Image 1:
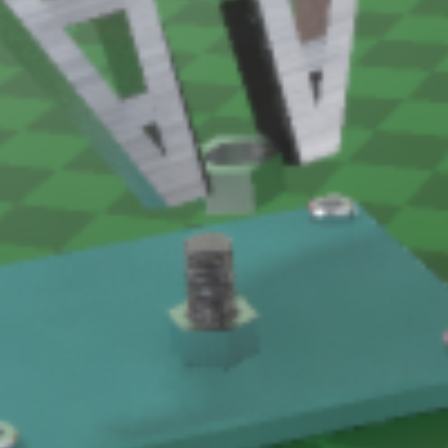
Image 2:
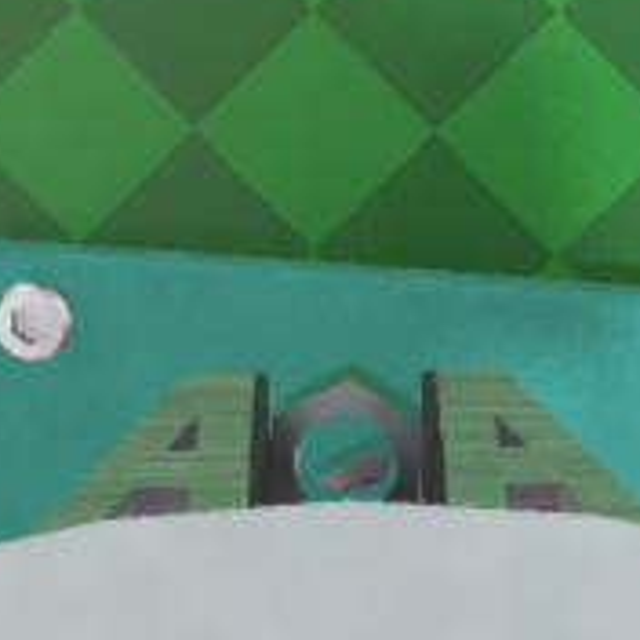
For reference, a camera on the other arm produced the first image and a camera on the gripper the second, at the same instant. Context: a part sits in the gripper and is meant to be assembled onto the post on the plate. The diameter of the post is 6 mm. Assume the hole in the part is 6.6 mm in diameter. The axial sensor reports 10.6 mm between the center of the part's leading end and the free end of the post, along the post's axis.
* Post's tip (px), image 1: (207, 241)
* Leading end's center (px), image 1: (238, 194)
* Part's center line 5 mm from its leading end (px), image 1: (233, 154)
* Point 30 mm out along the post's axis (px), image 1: (191, 2)
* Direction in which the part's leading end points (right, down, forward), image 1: [0.14, 0.89, 0.43]
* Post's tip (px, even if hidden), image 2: (358, 564)
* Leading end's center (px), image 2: (348, 443)
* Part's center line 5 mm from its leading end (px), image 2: (345, 463)
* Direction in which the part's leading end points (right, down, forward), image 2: [0.06, -0.04, 1.00]
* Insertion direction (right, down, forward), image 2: [0.13, -0.06, 0.99]
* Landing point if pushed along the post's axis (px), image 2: (363, 401)
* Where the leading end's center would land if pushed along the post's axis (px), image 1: (243, 279)
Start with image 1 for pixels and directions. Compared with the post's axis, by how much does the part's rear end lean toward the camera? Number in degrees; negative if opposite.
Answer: 3
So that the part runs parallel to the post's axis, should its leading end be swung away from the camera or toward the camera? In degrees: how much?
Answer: Toward, 3°
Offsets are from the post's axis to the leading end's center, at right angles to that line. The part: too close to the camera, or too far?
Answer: Too close
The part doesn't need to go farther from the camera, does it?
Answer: Yes, it does.
